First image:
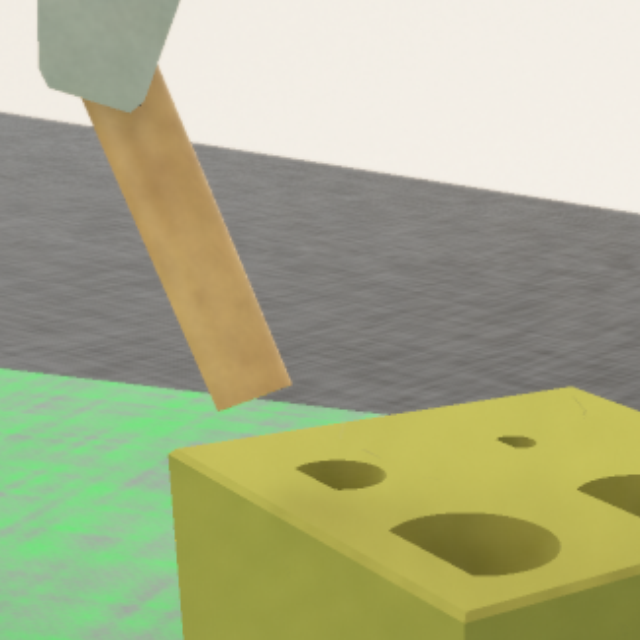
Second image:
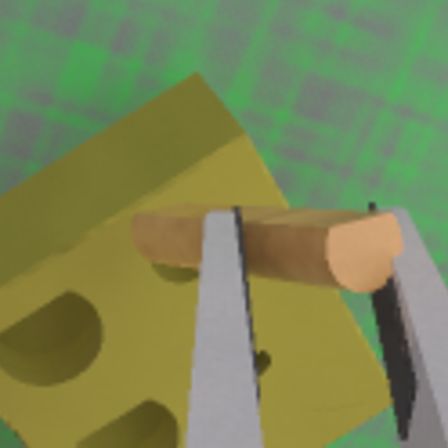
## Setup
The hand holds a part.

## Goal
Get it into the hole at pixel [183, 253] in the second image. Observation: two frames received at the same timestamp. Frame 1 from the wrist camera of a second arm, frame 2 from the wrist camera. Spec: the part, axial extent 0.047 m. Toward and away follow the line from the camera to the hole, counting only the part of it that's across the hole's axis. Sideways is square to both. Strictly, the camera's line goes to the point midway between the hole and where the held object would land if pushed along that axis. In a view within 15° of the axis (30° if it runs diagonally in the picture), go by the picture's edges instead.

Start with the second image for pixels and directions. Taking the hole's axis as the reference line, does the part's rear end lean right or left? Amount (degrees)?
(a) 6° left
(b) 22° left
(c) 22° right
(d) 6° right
c

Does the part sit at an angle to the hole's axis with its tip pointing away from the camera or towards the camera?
Away

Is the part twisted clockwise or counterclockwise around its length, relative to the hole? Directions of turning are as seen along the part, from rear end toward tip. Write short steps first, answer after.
Across its tip, its midline runs from (158, 201) to (167, 255)
Matched to the hole, that would run from (147, 206) to (178, 249)
So it's rolled about 27° clockwise
Answer: Clockwise

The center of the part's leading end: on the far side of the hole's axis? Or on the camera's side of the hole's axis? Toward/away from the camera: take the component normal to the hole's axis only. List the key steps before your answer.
The second image: tip at (163, 228), hole at (183, 253)
The first image: tip at (246, 401), hole at (338, 474)
Let g be the gap along the axis, d the offset away from the second image's camera, and s the offset to the right in the second image
s ≈ -0.9 mm
In the second image it looks -4.3 mm out along the axis: 0.5 g + 0.87 d = -4.3
In the first image it looks 7.1 mm out along the axis: 0.95 g + 0.14 d + 0.28 s = 7.1
Solving: g = 9.3 mm, d = -10.3 mm
Answer: Camera's side
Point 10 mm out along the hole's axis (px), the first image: (336, 381)
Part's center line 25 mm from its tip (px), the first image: (136, 146)
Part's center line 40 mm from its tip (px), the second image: (327, 242)
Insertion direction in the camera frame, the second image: [-0.21, -0.44, 0.87]
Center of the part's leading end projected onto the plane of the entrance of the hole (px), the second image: (149, 201)
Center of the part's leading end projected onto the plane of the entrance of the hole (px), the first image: (251, 490)
